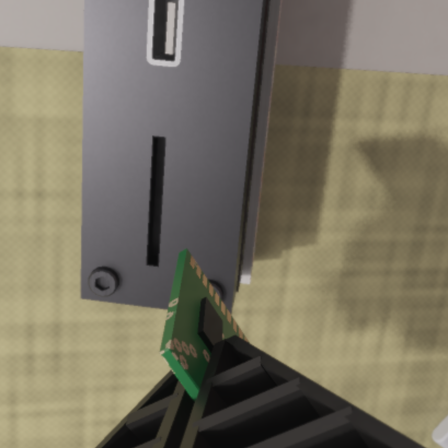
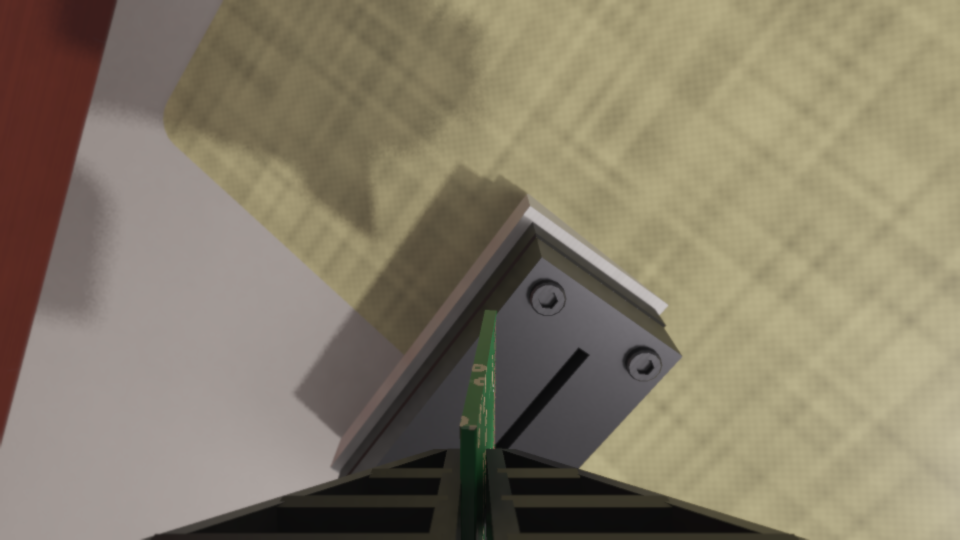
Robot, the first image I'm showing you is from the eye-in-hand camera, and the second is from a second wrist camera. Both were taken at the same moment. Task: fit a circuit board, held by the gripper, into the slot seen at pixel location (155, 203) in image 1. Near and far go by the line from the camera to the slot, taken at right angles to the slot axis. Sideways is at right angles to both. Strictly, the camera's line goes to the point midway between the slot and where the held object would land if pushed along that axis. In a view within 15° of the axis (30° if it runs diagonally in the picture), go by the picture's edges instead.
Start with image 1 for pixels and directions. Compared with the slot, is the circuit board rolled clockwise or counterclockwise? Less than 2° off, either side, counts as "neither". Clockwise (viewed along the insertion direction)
counterclockwise

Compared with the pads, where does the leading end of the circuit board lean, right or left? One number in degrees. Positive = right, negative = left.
-5

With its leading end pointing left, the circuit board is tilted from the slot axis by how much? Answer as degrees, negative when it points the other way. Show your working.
Leading end at (225, 312)
10 mm back along its center line: (224, 342)
If it were straight, that would be at (218, 341)
The difference has a component of 5.5 px right
At about 6.14 px/mm, that's 5.5 / 6.14 = 0.9 mm
Its tail end leans asin(0.9 / 10) = 5° that way, so its leading end points left
Final answer: 5

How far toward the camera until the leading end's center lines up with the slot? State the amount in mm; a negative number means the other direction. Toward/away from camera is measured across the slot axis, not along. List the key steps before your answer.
Image 1: leading end at (225, 312), slot at (155, 203)
Image 2: leading end at (489, 398), slot at (538, 404)
Let g be the gap along the axis, d the offset away from image 1's camera, and s the offset to the right in image 1
s ≈ 20.3 mm
In image 1 it looks 9.8 mm out along the axis: 0.37 g + 0.91 d - 0.17 s = 9.8
In image 2 it looks -1.7 mm out along the axis: 0.52 g - 0.41 d - 0.75 s = -1.7
Solving: g = 28.4 mm, d = 3.0 mm
Final answer: 3.0
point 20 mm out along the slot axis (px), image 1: (134, 237)
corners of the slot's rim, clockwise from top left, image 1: (152, 135), (166, 137), (158, 267), (146, 265)
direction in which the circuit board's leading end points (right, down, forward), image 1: [0.02, -0.35, 0.93]
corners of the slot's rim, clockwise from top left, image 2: (578, 347), (590, 354), (500, 457), (489, 450)
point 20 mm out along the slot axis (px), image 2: (547, 467)
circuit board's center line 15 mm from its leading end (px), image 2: (481, 455)
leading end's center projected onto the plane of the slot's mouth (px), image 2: (489, 321)
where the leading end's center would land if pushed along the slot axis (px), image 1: (238, 252)
